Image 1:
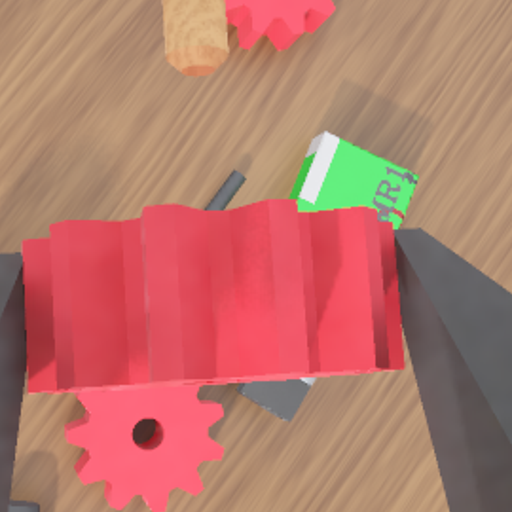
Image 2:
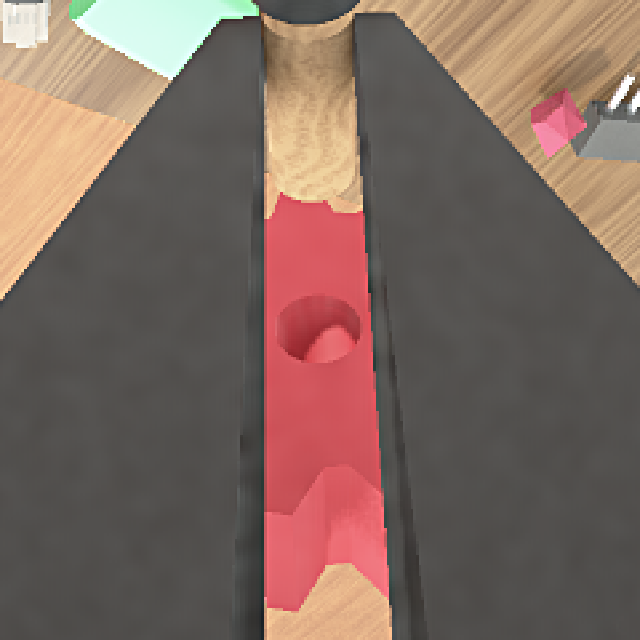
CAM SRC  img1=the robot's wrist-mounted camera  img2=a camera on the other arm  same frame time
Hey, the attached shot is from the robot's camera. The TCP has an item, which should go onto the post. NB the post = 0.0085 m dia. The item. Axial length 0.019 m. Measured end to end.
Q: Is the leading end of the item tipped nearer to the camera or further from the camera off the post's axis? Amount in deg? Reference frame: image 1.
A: 0°

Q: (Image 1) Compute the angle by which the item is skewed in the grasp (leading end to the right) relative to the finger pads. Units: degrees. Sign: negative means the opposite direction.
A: 0

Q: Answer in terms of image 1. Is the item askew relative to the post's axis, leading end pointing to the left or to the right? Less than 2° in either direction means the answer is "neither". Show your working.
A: Leading end at (208, 237)
10 mm back along its center line: (213, 312)
If it were straight, that would be at (213, 312)
The difference has a component of 0.0 px to the right
At about 7.62 px/mm, that's 0.0 / 7.62 = 0.0 mm
Its tail end leans asin(0.0 / 10) = 0° that way
Final answer: neither
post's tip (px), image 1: (198, 70)
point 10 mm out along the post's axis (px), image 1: (202, 143)
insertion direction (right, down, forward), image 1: [-0.06, -0.99, 0.11]
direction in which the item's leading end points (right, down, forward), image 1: [-0.06, -0.99, 0.11]
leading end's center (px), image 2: (318, 328)
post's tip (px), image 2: (313, 185)
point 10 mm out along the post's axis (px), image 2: (315, 251)
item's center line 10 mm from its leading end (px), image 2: (319, 382)
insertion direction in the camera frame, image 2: [-0.01, -0.76, -0.65]
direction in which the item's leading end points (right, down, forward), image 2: [-0.01, -0.76, -0.65]
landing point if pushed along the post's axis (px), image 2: (313, 185)
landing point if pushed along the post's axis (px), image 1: (198, 70)

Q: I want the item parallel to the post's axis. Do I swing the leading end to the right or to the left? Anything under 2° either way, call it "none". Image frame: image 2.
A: none
